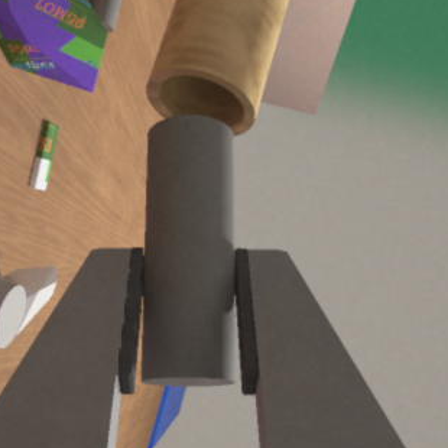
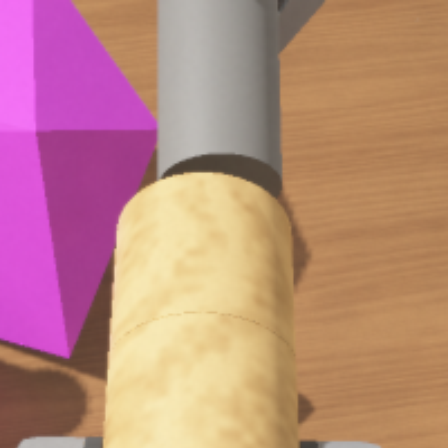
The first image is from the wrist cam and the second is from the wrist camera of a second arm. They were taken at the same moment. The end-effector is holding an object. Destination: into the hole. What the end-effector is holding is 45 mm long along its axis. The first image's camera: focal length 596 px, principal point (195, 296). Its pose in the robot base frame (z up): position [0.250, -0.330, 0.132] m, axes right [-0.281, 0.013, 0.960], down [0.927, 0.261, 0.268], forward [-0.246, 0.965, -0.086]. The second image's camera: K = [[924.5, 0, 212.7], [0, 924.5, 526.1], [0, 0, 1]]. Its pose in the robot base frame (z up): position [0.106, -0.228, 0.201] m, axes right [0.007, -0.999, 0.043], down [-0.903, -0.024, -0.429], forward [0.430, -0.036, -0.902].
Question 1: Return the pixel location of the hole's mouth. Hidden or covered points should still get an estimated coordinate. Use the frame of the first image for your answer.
(200, 105)

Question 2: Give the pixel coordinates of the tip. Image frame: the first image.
(190, 137)

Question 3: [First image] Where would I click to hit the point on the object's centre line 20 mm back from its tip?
(189, 240)

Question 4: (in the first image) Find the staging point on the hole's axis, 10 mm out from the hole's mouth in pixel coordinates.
(186, 151)

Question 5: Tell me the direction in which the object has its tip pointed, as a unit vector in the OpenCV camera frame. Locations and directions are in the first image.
[0.01, -0.97, 0.23]

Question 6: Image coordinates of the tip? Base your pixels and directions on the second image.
(220, 188)

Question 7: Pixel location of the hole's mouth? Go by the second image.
(204, 238)

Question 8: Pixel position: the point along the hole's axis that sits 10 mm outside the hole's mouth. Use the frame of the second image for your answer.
(205, 178)

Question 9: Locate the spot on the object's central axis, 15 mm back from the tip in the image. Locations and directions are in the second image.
(218, 81)

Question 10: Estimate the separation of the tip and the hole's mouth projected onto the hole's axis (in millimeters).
8

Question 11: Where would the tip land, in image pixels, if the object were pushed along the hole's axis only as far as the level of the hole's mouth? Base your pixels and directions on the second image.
(219, 237)

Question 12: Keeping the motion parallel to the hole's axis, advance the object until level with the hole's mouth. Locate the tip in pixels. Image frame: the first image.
(202, 100)

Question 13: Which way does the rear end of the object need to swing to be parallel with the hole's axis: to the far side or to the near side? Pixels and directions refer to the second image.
Far side

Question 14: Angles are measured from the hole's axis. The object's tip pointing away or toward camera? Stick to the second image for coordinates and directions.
away

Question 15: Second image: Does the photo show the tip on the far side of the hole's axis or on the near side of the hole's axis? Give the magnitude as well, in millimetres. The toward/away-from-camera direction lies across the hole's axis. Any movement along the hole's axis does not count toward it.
0 mm

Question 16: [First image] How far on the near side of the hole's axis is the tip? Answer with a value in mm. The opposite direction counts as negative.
+2

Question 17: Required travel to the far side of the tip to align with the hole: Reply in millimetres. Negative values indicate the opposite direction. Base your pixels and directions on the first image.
+2
